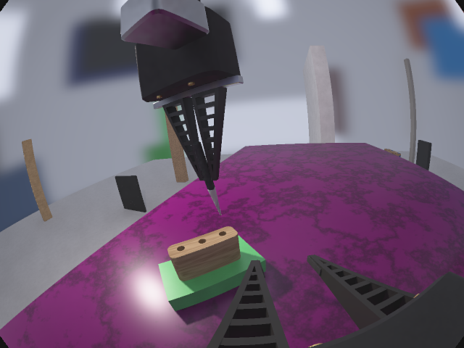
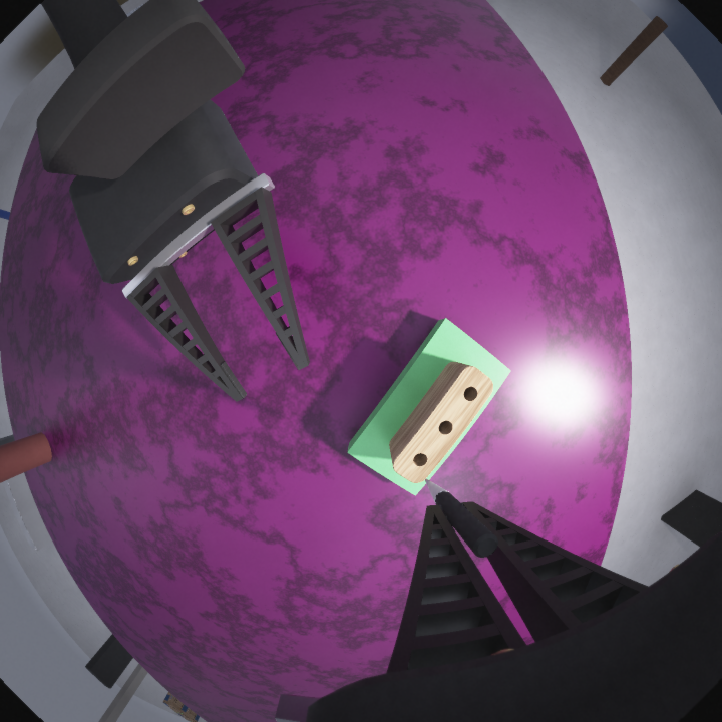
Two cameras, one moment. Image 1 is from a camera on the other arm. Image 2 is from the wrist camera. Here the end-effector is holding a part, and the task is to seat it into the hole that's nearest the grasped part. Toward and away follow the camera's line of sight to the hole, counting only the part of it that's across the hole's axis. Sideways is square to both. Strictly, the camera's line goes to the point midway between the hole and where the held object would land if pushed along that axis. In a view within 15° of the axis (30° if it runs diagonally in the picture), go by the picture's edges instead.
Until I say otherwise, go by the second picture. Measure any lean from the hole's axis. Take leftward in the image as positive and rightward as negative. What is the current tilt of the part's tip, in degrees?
6°
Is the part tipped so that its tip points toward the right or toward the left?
Its tip points toward the left.
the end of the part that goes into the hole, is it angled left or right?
left
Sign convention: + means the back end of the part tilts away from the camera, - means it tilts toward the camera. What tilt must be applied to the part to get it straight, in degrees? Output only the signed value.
+11
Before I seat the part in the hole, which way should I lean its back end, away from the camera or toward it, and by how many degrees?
Away from the camera, by 11 degrees.
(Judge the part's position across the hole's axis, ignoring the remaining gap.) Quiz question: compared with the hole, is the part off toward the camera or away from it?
Away from it
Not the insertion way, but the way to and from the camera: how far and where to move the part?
2 mm closer to the camera
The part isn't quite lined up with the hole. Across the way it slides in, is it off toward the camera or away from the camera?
away
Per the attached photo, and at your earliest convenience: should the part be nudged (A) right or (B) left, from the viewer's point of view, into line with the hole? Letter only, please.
A
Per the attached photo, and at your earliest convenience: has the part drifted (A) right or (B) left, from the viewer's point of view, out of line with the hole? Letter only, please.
B
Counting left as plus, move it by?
-1 mm
